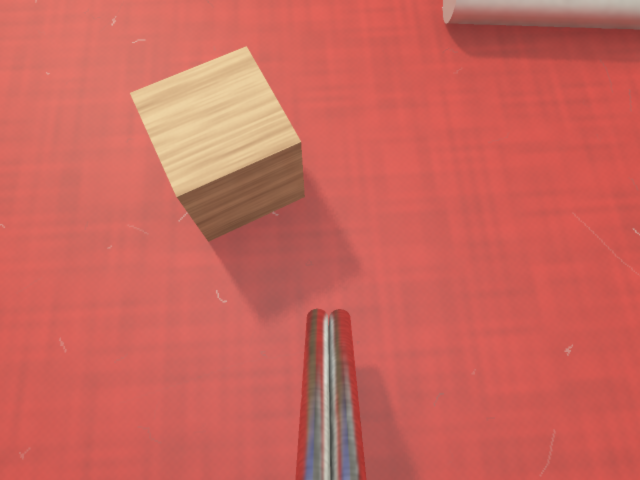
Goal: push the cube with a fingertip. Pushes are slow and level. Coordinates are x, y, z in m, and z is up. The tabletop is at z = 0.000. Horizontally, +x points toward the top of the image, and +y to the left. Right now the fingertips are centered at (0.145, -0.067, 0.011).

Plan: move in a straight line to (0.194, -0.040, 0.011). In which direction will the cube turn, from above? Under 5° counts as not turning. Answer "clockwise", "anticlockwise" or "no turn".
no turn

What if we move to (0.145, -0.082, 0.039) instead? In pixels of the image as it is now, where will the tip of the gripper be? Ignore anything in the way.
(395, 328)

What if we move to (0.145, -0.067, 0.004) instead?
(327, 344)

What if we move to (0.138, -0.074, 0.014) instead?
(353, 367)

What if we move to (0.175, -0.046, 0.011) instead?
(261, 244)

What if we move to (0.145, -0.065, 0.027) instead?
(320, 334)

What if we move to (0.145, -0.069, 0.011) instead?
(336, 342)

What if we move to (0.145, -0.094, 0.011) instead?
(419, 342)
